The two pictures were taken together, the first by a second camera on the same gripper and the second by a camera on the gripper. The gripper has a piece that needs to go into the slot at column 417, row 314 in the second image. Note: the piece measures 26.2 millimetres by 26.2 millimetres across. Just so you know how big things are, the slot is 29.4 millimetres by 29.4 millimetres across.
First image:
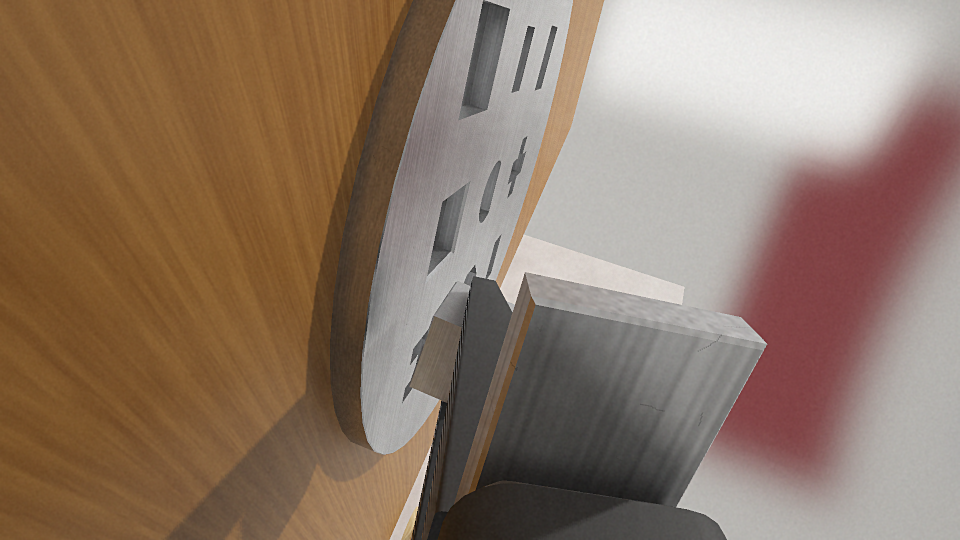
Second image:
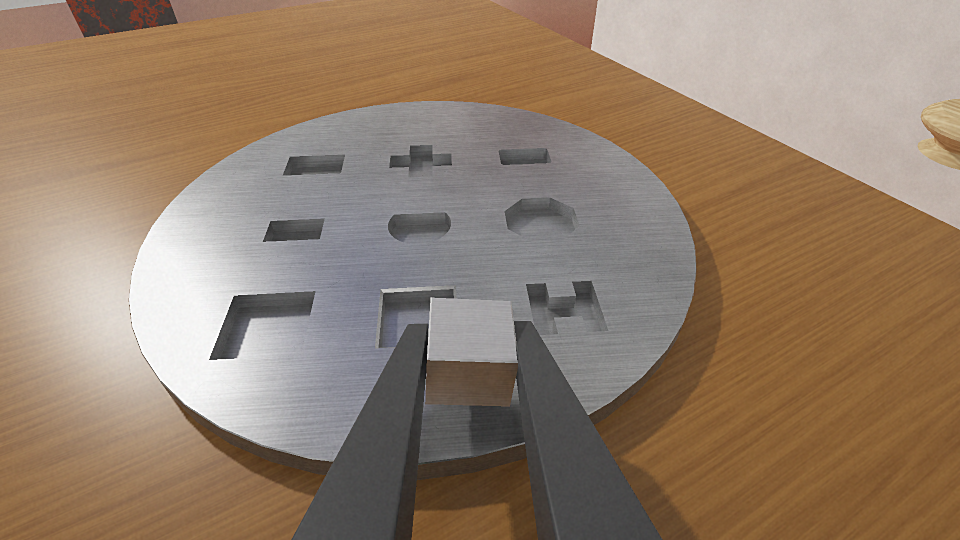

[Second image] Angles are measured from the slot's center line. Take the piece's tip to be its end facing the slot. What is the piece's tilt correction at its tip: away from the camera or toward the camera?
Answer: The tip needs 3° away from the camera.

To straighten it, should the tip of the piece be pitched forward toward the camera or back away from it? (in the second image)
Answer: The tip should be pitched back away from the camera.

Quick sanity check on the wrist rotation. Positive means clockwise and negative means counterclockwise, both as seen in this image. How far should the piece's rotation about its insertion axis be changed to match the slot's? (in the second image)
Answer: -2°

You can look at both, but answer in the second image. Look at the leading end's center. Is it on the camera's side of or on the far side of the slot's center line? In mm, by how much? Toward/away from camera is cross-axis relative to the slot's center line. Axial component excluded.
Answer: Camera's side, 39.4 mm

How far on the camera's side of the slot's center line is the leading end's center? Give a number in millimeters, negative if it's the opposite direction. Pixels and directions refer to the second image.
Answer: +39.4

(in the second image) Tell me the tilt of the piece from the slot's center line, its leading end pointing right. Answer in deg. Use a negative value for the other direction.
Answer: -6

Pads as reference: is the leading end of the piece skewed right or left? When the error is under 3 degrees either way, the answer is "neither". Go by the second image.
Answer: Left
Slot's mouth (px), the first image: [448, 230]
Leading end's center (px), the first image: [433, 331]
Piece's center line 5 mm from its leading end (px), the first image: [447, 337]
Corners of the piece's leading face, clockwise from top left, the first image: [455, 282], [433, 343], [409, 384], [432, 316]
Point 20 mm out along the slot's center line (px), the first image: [499, 247]
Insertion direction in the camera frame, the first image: [-0.93, -0.32, 0.16]
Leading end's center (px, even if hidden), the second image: [467, 373]
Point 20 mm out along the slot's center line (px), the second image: [413, 278]
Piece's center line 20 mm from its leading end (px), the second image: [471, 330]
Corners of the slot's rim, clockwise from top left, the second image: [383, 290], [453, 287], [456, 341], [378, 345]
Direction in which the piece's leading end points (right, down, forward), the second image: [-0.09, 0.78, 0.62]
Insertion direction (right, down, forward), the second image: [0.00, 0.74, 0.68]
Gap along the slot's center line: 12.4 mm
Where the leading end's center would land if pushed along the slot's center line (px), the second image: [467, 394]
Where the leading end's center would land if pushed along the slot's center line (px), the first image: [397, 317]

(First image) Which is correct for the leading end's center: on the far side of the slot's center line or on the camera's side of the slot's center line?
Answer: Camera's side
